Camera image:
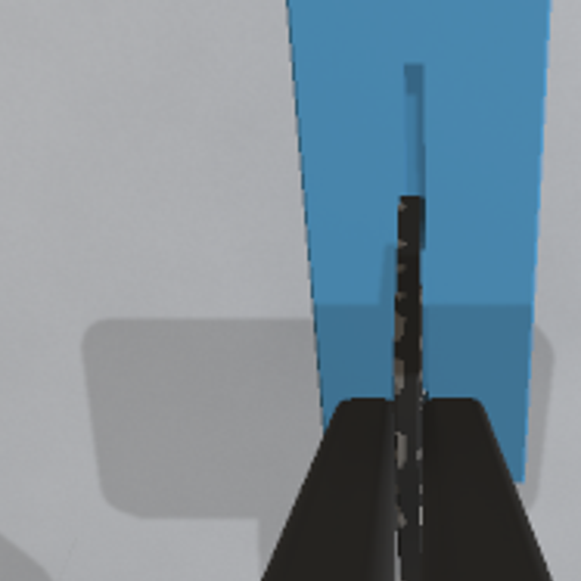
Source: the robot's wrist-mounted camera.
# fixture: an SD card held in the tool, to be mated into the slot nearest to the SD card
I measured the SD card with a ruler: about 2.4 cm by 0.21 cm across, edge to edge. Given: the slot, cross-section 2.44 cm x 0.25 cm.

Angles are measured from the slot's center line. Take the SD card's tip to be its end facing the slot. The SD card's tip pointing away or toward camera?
away

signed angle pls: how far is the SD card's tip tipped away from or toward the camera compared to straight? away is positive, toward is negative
+5°

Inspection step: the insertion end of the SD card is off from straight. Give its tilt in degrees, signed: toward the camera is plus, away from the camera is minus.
-5°
